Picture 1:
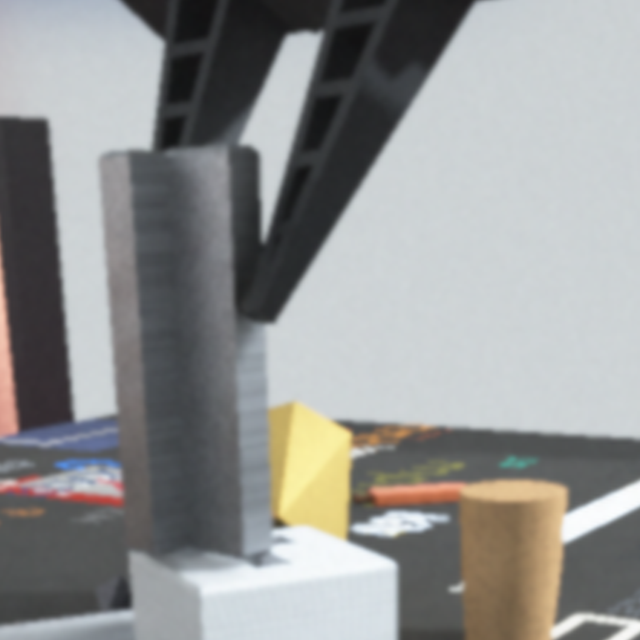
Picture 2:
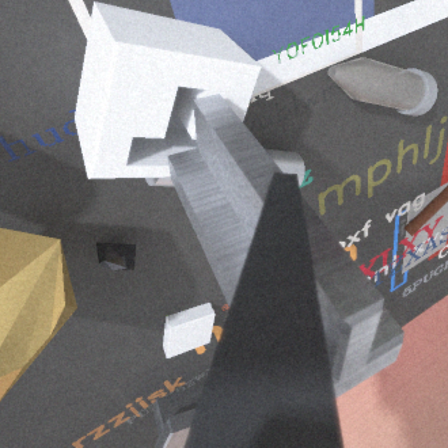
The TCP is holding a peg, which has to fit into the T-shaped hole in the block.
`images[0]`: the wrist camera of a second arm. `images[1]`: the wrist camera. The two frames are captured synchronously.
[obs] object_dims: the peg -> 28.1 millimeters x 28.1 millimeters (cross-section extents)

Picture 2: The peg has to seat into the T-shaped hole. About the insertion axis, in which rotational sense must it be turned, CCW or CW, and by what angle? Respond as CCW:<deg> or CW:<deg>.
CW:19.7
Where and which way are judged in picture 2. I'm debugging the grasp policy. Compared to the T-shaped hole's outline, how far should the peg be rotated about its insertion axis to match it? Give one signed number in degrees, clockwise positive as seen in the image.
19.7°
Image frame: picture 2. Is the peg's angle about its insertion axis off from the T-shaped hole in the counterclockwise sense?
Yes.
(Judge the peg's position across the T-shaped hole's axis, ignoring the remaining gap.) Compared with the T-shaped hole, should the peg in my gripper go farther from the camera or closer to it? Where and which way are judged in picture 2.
It should go closer to the camera.
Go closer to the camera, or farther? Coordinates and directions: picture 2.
Closer.
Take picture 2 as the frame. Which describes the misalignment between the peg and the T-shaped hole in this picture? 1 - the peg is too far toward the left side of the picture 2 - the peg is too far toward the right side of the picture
2
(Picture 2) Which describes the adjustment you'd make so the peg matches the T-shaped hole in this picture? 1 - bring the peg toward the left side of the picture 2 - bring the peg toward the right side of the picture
1
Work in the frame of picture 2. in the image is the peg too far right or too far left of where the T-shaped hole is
too far right
